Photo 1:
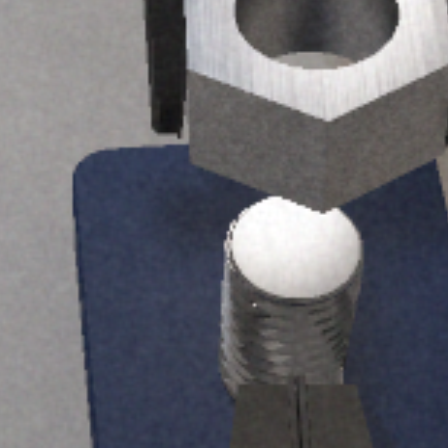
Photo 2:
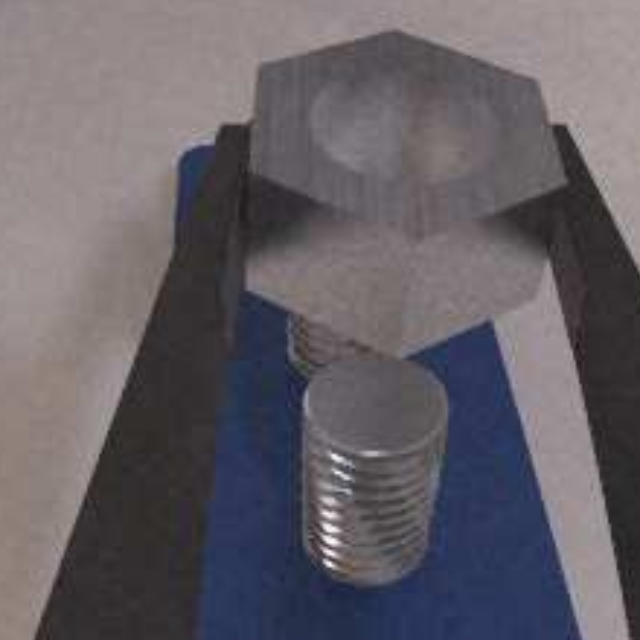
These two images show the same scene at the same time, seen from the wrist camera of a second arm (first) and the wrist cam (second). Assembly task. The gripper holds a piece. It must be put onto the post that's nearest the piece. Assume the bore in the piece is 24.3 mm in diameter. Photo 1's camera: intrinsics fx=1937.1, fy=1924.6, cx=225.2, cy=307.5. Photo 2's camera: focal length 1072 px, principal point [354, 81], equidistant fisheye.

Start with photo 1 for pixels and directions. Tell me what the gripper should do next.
Swing the piece's top 3° right and 3° toward the camera, pivoting on its lower end. Shift the piece 1.4 mm toward the camera. Then guide it straight on.
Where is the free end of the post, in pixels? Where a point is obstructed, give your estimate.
[295, 245]
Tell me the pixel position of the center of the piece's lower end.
[312, 107]
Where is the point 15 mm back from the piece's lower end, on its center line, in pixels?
[315, 37]
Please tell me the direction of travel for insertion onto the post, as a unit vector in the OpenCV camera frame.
[-0.04, 0.56, 0.83]
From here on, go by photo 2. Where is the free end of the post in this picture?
[376, 399]
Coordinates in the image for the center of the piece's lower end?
[388, 239]
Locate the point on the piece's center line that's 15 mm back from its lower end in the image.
[400, 155]
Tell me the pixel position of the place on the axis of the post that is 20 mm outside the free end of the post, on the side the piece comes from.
[383, 310]
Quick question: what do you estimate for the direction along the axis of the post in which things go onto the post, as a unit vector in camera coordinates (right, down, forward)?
[-0.04, 0.86, 0.51]
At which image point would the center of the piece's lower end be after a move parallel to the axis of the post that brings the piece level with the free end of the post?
[376, 406]
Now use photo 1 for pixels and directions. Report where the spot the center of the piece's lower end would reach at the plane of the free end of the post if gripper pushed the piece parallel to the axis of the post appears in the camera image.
[295, 238]
